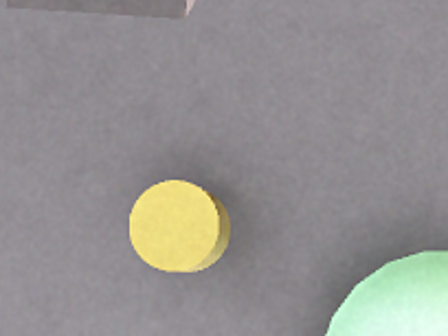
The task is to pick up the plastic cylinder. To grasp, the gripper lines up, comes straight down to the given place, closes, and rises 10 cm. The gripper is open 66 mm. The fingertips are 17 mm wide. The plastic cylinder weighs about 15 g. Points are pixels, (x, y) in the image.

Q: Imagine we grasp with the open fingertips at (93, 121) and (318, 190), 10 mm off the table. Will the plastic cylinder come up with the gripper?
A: No.
